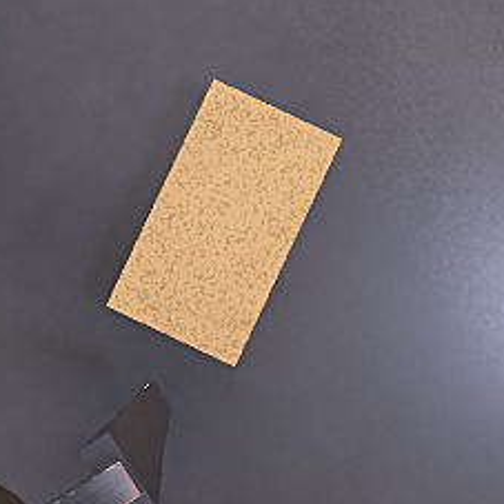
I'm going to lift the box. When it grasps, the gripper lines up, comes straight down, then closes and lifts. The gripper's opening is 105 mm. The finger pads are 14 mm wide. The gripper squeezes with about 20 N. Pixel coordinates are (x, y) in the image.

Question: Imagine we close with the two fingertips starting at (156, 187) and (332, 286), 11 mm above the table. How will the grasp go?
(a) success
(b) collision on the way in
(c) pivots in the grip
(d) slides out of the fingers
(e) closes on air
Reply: a
